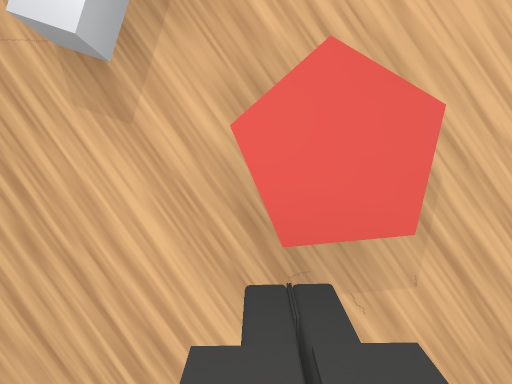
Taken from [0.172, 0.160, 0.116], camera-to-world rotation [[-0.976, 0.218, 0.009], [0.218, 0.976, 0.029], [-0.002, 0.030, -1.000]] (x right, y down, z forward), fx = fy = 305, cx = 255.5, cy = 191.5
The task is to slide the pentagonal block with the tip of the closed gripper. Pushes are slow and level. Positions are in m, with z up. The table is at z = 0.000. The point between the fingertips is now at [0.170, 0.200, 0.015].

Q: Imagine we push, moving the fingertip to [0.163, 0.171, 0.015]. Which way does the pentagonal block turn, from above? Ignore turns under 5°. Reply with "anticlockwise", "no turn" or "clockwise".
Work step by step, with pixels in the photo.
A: The push goes from [288, 300] to [289, 212].
In the photo, it goes mostly up.
The center of mass is at [332, 153]. Projected to the push's height, it's at [336, 151].
The push's line passes left of the center of mass.
Pushing up, left of the center of mass, turns it clockwise.
Answer: clockwise
